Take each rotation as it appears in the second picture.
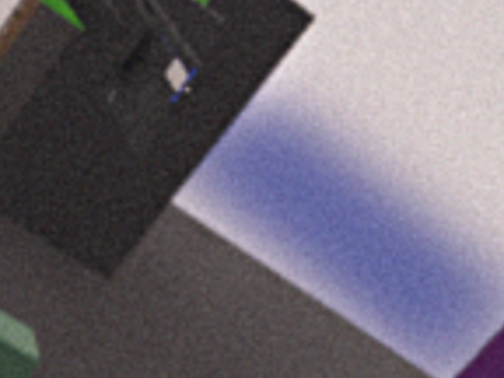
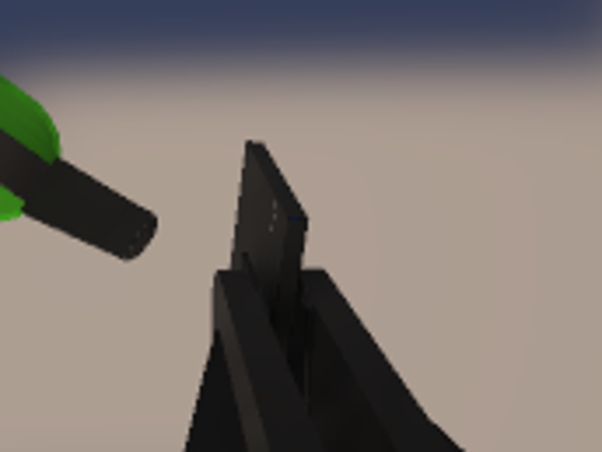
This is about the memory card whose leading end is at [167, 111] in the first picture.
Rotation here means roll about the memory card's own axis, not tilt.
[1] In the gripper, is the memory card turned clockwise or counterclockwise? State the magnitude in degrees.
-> 6° clockwise
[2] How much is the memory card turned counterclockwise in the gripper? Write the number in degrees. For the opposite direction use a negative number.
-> -6
